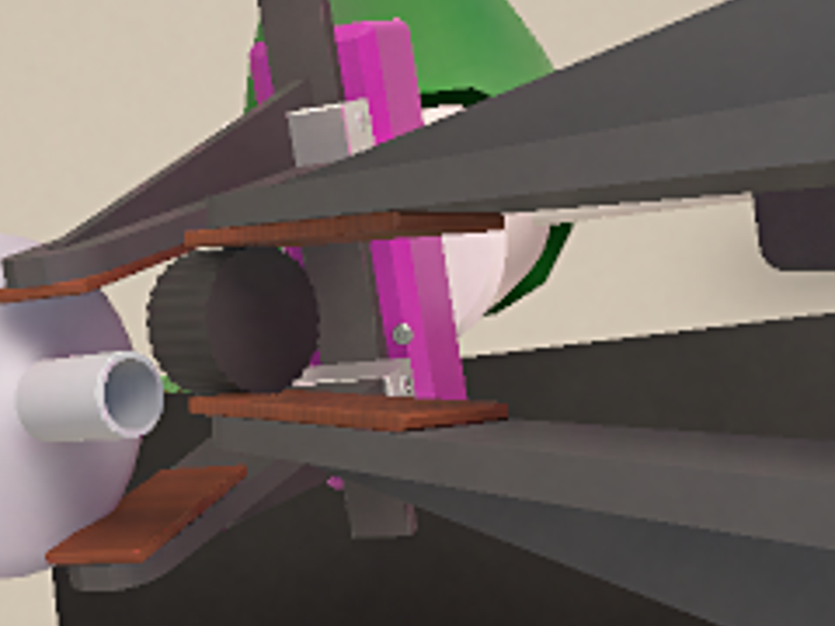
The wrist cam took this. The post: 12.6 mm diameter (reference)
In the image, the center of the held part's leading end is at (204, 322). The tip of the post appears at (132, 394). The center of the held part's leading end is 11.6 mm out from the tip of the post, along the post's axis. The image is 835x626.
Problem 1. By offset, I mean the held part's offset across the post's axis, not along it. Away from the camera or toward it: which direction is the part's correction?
Toward the camera.
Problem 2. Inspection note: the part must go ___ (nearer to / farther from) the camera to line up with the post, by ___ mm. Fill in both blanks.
Nearer to, 4.7 mm
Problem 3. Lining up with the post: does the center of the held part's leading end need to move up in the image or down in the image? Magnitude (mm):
9.0 mm down
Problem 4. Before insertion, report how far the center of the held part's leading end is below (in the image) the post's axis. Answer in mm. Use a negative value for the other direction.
-9.0
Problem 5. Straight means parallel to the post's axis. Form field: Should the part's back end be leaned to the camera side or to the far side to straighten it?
The back end should be leaned 6° to the far side.
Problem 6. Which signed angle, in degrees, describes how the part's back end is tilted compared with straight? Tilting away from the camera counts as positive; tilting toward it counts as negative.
-6°
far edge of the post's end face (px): (164, 389)
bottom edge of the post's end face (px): (136, 438)
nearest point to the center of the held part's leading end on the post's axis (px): (187, 389)
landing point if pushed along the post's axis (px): (149, 329)
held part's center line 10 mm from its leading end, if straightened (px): (255, 315)
